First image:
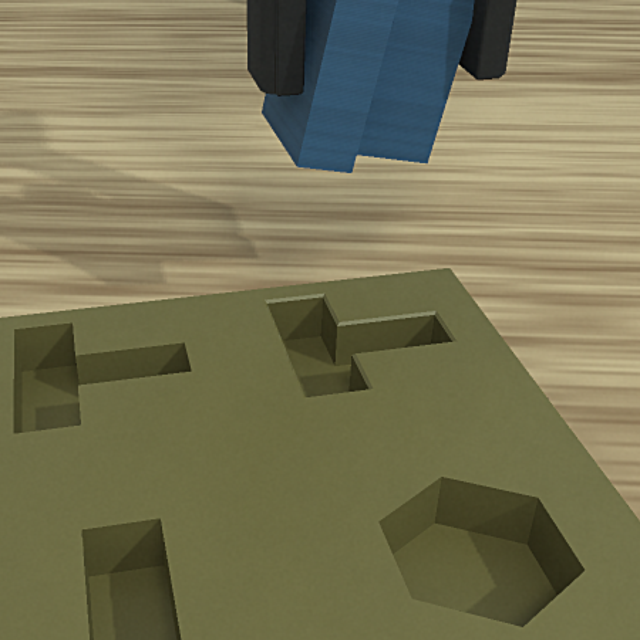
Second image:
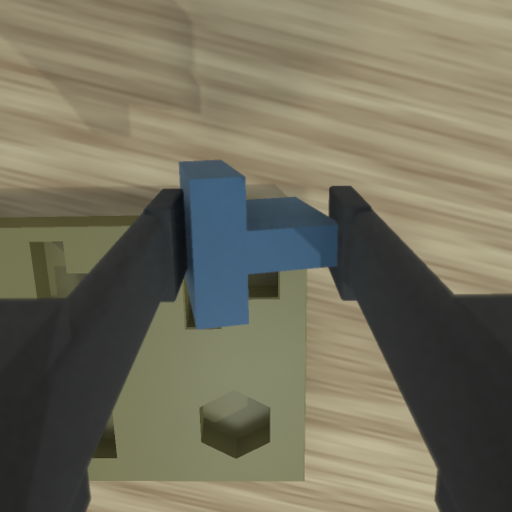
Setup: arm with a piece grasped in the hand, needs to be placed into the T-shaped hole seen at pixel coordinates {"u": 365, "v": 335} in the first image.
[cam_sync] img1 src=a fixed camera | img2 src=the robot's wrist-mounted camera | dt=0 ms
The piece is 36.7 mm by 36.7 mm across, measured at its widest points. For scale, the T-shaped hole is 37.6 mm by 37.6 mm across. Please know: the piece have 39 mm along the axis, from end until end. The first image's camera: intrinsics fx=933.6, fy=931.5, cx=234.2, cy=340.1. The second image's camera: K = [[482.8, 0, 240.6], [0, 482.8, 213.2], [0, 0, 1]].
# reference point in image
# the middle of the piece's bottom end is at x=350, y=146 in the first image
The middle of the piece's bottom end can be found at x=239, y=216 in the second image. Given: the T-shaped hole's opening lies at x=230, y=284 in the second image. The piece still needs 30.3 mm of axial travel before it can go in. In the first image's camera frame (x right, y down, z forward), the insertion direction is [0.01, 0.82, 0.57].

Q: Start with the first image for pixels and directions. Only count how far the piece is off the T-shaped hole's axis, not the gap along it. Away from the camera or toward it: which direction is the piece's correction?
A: Toward the camera.
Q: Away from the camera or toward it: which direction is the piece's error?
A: Away from the camera.
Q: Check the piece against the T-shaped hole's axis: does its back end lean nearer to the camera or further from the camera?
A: further
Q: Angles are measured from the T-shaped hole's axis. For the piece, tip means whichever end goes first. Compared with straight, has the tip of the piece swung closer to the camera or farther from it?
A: closer
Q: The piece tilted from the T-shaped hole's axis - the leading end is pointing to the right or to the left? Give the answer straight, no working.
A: left
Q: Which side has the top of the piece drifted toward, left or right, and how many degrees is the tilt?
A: Right, 11.0°
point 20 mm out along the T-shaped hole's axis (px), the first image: x=371, y=259
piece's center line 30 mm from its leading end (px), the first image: x=383, y=20
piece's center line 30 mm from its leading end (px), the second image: x=261, y=241
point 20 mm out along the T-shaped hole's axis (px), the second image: x=228, y=306
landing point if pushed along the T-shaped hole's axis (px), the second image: x=242, y=196
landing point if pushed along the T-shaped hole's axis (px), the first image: x=343, y=256
